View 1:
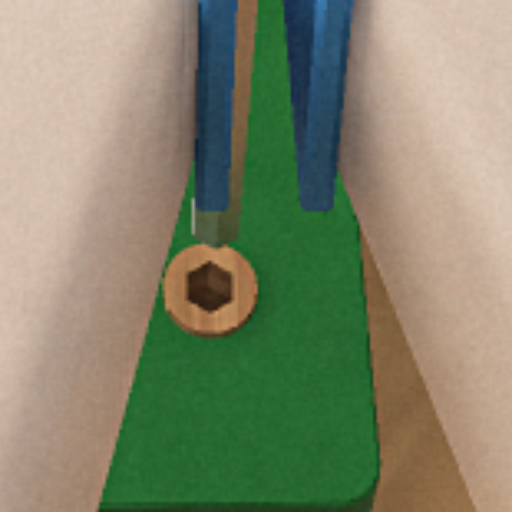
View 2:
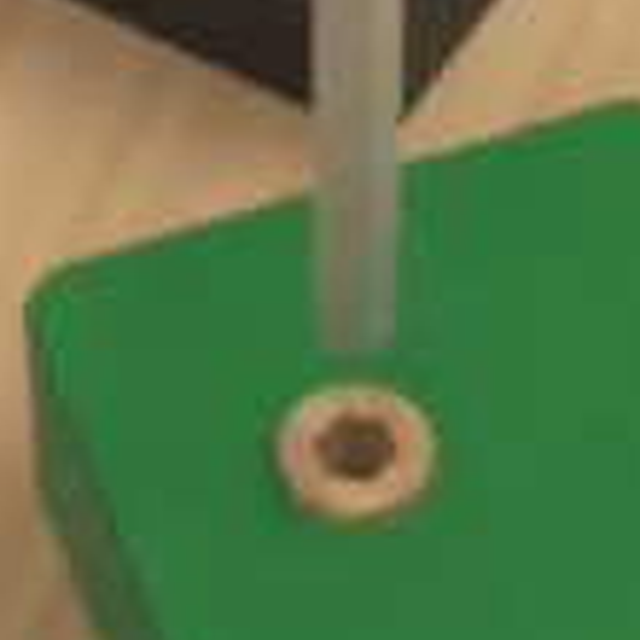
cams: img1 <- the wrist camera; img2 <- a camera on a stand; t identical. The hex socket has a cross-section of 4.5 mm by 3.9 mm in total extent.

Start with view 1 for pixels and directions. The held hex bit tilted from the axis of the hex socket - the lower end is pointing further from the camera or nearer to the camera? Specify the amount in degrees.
Hard to tell from this view: probably between 27.0° nearer and 4.0° further. A closer look or another angle would help.
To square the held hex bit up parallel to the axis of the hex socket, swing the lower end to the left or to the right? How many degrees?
Unclear from this view: probably between 23.0° left and 8.0° right. A closer look or another angle would help.
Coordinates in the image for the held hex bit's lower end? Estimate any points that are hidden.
(215, 227)
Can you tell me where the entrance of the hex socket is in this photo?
(210, 287)
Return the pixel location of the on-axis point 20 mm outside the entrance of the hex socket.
(216, 163)
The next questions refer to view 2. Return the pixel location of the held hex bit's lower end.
(354, 331)
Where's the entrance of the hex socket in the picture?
(355, 448)
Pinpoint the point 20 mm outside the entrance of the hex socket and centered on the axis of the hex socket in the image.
(359, 205)
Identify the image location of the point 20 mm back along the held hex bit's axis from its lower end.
(357, 74)
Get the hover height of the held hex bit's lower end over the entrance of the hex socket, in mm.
10.0 mm
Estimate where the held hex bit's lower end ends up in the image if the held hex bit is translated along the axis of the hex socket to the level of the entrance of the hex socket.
(352, 449)
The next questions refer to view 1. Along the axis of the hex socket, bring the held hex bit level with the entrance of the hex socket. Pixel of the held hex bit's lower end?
(212, 286)
